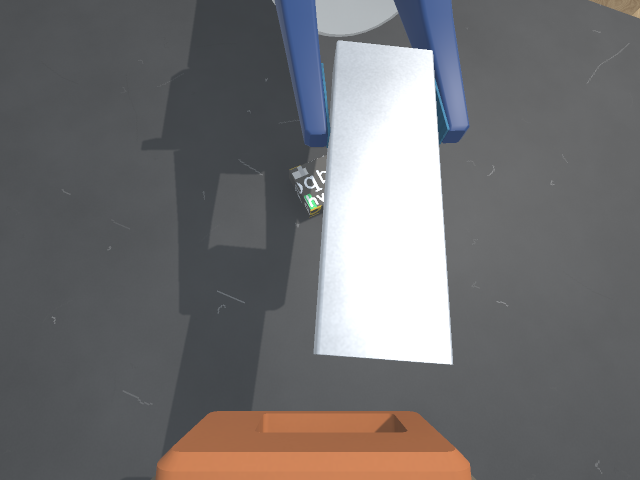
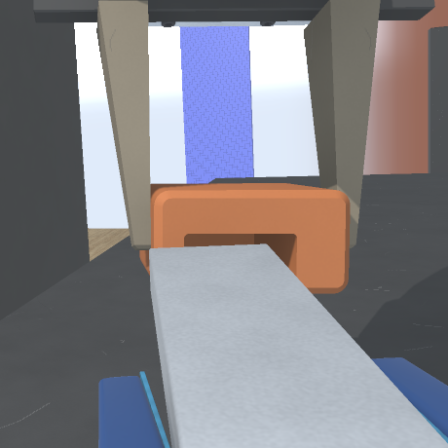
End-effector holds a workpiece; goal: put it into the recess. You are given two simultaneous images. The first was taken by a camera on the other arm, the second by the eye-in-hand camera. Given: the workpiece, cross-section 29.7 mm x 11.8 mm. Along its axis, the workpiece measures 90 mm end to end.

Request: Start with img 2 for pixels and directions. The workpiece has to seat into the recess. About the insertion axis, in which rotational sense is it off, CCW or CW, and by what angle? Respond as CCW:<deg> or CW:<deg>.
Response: CCW:3.1

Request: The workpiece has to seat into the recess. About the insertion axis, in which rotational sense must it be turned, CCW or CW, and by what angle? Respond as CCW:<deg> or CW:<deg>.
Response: CW:3.1

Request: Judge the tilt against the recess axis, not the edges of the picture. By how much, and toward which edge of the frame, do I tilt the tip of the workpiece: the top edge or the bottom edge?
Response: 6.5° toward the bottom edge

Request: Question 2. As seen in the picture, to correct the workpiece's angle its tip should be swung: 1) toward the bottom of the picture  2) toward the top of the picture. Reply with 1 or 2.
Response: 1

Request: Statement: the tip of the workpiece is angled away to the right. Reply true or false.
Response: true

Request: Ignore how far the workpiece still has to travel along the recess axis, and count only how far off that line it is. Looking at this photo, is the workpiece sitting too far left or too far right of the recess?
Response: It's sitting too far left.

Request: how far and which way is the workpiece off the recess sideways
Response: 11.4 mm left

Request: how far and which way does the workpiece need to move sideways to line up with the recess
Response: 11.4 mm right

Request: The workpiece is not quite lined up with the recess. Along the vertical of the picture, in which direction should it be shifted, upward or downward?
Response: Upward

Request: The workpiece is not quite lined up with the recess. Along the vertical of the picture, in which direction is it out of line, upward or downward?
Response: Downward
